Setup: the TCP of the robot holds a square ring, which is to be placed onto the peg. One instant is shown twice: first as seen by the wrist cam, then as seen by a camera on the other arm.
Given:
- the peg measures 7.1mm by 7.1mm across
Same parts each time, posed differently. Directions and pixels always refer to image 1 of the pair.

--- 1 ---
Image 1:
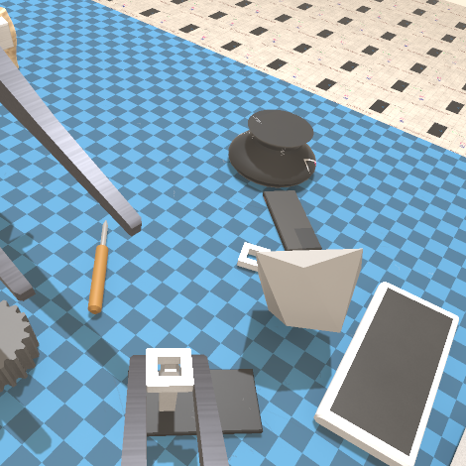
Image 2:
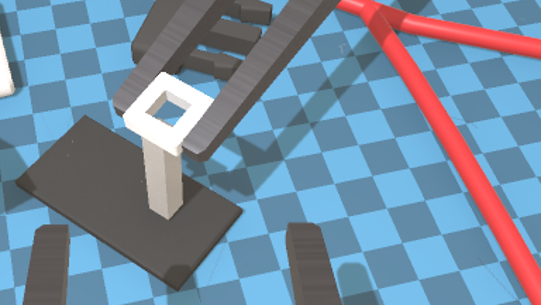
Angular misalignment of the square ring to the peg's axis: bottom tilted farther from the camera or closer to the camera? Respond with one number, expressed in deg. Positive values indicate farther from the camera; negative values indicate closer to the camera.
-6

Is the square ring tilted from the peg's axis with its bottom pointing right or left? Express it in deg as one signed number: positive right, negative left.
1

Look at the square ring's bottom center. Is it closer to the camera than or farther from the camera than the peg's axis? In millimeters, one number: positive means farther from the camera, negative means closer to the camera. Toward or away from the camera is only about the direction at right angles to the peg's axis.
-4

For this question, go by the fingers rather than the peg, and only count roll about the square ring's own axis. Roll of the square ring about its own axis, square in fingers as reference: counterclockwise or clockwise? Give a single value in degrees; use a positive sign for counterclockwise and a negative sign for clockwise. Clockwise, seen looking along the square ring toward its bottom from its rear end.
0

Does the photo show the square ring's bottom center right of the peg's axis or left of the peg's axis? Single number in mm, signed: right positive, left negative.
0
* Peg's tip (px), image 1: [170, 366]
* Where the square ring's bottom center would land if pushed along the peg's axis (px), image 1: [168, 374]

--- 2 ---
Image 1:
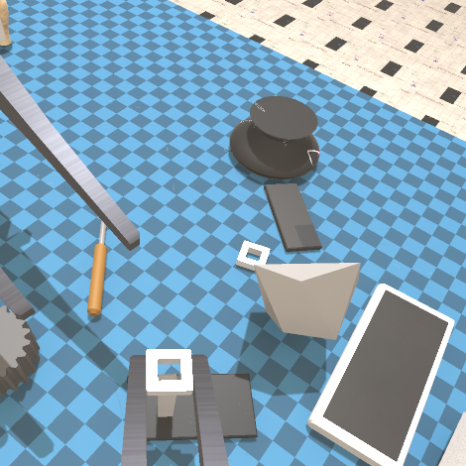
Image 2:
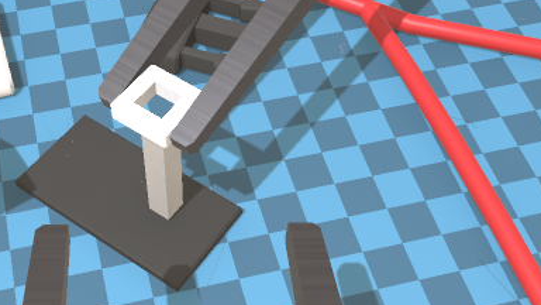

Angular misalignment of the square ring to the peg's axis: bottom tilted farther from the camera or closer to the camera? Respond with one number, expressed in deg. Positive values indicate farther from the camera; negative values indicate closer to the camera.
0

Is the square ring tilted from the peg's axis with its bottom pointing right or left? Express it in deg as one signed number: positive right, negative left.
0

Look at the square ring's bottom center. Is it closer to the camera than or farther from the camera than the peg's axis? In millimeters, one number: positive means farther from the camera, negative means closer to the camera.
0

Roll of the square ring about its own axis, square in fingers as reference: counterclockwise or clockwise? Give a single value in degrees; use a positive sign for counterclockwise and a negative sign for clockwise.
0

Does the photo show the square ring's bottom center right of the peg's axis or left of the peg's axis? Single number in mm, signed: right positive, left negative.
0
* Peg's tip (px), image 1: [168, 381]
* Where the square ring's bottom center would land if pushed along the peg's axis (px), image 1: [168, 381]

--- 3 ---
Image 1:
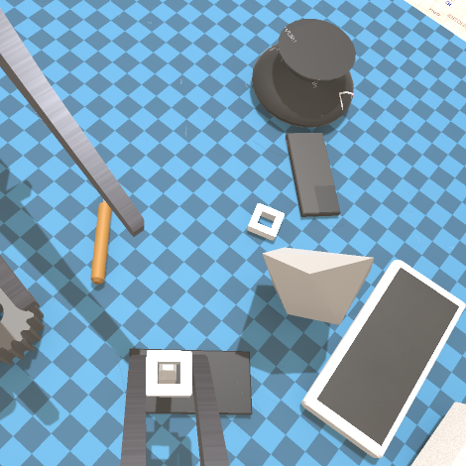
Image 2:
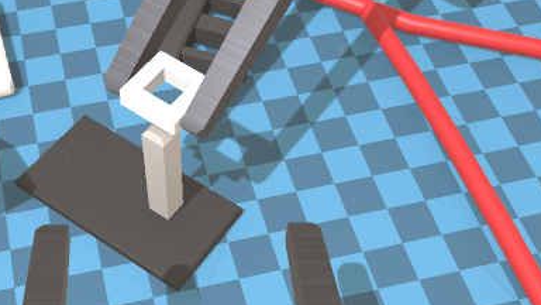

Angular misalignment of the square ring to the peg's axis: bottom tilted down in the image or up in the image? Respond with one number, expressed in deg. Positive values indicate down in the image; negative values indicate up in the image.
0

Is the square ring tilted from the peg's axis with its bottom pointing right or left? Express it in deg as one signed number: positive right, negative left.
2

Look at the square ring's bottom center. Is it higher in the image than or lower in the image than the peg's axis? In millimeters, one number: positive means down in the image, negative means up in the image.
4

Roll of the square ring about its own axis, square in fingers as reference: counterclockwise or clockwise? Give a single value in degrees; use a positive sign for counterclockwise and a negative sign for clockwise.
-2
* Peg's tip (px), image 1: [167, 370]
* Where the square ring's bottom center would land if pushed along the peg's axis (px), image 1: [167, 378]

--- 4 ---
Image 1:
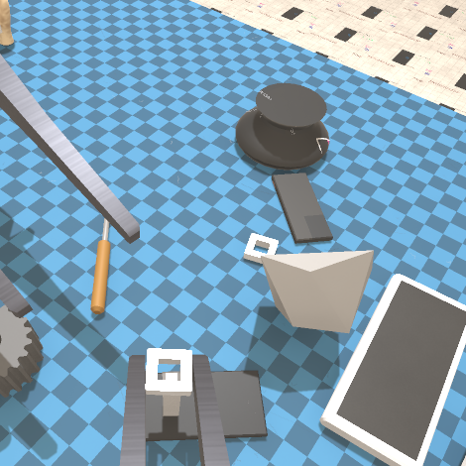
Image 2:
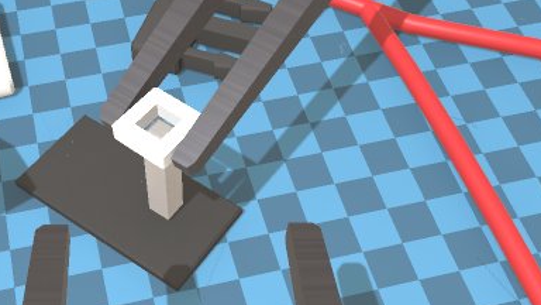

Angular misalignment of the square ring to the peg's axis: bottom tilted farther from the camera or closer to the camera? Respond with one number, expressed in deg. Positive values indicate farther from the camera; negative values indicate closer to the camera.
0

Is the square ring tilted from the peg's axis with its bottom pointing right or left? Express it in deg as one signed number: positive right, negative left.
-2

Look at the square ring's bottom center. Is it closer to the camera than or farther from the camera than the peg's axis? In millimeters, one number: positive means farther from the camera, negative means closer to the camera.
1

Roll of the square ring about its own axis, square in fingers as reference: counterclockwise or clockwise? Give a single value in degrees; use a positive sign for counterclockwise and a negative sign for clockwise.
-3

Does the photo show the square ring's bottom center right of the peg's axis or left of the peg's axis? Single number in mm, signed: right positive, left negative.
-1
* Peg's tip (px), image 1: [171, 378]
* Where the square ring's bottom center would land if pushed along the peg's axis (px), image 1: [168, 374]
